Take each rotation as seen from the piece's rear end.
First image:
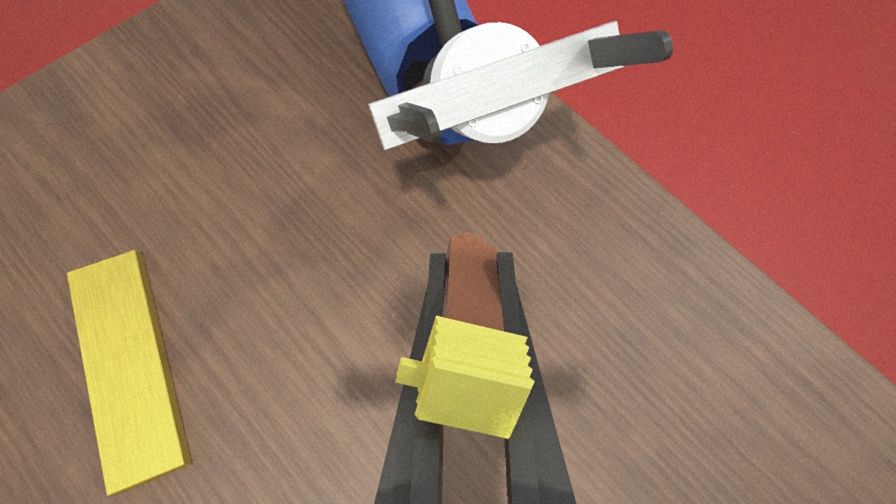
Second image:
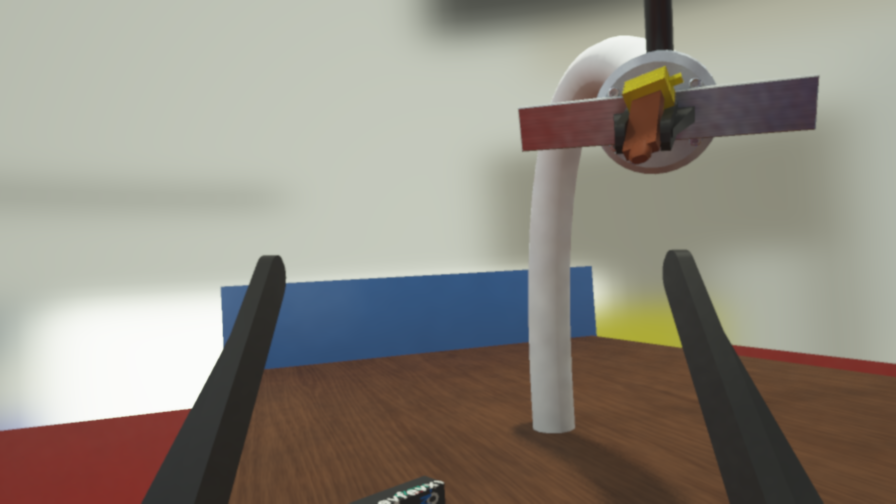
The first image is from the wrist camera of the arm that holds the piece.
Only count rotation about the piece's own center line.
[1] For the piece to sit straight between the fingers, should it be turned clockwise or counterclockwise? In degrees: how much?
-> Counterclockwise, 16 degrees
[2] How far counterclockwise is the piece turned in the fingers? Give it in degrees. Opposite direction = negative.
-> -16
